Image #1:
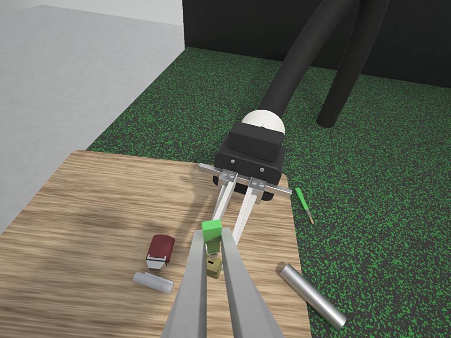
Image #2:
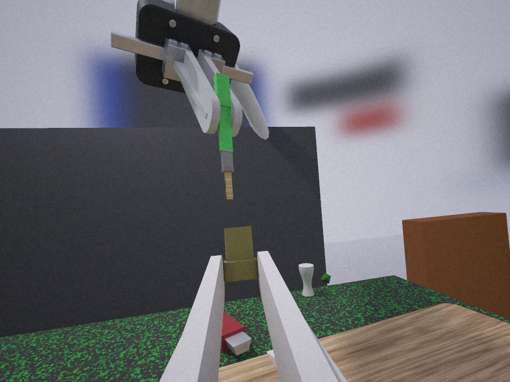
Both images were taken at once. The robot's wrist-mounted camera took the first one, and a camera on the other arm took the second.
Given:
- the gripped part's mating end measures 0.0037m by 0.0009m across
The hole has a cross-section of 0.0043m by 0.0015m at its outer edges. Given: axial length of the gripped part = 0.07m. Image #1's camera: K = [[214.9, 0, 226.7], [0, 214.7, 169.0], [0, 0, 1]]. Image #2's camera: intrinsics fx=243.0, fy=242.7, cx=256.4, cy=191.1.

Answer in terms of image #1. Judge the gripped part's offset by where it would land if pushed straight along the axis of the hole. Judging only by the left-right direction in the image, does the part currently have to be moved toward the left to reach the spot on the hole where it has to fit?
Yes

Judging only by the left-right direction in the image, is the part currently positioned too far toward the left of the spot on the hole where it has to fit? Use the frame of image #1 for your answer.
No

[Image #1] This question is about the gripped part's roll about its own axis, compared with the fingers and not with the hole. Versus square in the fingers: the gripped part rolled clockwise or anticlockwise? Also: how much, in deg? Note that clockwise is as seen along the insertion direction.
Hard to tell from this view: somewhere between 2° clockwise and 41° anticlockwise. A closer look or another angle would help.

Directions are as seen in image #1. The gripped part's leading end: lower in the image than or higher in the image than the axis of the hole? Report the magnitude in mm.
Lower, 1.2 mm

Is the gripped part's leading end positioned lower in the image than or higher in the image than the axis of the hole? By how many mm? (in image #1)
Lower, 1.2 mm

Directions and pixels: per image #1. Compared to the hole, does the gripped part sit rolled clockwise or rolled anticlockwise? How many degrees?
Hard to tell from this view: probably between 5° anticlockwise and 48° anticlockwise. I'd look again from closer, or from another side.

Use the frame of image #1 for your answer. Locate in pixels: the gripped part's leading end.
(214, 260)

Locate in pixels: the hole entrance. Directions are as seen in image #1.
(210, 262)

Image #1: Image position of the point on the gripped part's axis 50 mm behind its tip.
(212, 238)

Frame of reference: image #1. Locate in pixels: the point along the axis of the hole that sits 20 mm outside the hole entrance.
(209, 256)

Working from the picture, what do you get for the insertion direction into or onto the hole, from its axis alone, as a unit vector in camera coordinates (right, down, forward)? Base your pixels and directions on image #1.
[-0.03, 0.56, 0.83]

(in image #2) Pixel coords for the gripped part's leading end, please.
(229, 199)

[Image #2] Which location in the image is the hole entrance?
(237, 227)

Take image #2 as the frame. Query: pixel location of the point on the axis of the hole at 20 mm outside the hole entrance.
(234, 188)

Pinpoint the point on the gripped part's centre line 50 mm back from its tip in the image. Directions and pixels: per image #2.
(223, 109)

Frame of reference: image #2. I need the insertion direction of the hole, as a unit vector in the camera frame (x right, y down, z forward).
[0.09, 0.98, -0.20]

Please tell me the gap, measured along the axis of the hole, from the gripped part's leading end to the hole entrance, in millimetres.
14.6 mm

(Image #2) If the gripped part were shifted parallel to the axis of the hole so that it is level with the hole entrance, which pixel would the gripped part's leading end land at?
(231, 228)

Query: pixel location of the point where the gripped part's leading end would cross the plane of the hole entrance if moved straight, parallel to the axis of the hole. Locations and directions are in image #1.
(214, 264)

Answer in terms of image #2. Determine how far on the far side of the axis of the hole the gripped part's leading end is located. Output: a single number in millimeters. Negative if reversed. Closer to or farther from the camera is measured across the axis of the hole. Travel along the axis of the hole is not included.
0.3

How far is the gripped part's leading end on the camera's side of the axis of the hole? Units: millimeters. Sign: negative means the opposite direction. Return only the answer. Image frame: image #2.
-0.3

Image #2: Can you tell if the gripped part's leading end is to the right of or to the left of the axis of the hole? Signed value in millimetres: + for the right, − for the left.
-3.1

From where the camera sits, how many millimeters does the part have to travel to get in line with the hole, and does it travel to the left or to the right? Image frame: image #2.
3.1 mm, to the right
